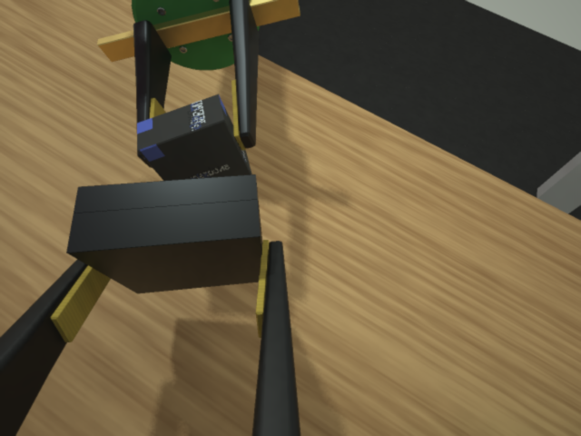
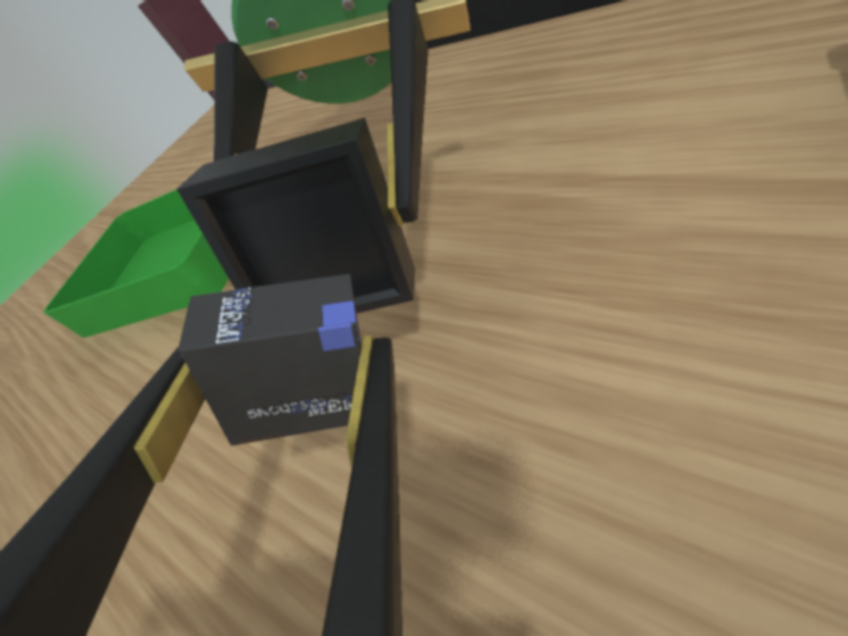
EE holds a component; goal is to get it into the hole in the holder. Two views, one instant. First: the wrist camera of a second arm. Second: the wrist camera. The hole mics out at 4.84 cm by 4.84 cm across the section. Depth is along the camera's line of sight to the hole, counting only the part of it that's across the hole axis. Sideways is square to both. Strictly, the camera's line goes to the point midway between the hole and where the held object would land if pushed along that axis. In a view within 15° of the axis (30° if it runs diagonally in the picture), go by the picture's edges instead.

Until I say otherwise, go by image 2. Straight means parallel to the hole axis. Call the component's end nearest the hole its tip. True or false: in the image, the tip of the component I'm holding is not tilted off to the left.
False
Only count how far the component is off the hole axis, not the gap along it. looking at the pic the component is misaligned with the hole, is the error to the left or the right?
to the right
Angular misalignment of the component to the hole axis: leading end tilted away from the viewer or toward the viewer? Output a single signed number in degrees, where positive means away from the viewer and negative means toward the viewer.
-2
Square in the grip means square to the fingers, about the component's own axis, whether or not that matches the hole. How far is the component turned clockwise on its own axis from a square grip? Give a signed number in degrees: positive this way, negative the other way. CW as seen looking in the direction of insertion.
1
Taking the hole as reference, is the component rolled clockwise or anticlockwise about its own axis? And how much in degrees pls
Clockwise, 13°
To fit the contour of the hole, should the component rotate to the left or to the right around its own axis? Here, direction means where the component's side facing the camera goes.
Left
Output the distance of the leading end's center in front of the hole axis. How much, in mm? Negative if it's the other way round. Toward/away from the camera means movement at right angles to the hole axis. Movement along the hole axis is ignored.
-10
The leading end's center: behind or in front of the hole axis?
Behind
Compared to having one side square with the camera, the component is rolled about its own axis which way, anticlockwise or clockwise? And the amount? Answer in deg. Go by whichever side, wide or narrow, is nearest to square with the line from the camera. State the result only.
Anticlockwise, 13°
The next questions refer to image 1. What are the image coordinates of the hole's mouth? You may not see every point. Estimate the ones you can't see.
(188, 215)
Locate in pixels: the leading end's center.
(200, 165)
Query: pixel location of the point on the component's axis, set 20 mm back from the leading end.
(196, 138)
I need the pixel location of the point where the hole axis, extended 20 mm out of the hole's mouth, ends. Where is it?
(189, 175)
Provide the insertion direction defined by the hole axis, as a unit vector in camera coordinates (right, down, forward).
[0.11, 0.90, -0.42]
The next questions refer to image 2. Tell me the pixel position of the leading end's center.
(288, 337)
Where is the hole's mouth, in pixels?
(303, 249)
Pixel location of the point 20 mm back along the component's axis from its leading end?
(287, 390)
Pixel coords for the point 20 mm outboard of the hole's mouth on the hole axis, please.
(289, 280)
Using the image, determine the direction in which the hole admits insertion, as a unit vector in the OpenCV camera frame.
[0.00, -0.57, 0.82]
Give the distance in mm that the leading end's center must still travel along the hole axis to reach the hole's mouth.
33 mm
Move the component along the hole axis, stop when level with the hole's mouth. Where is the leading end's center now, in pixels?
(310, 279)
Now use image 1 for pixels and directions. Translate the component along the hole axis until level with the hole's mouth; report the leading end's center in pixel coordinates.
(200, 226)
